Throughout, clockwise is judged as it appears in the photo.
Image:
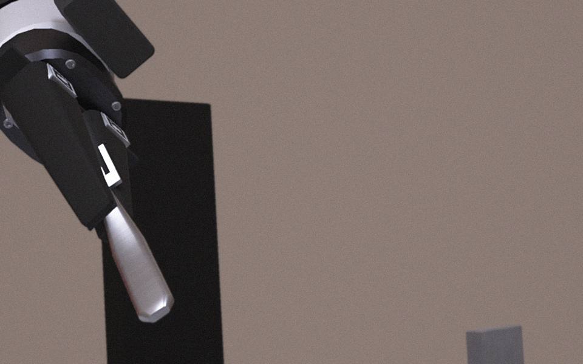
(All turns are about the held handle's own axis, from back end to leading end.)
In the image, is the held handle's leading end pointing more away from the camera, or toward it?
toward
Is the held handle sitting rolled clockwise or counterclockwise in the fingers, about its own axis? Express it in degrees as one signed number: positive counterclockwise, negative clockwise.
-10
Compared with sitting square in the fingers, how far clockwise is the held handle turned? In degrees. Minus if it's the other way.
10
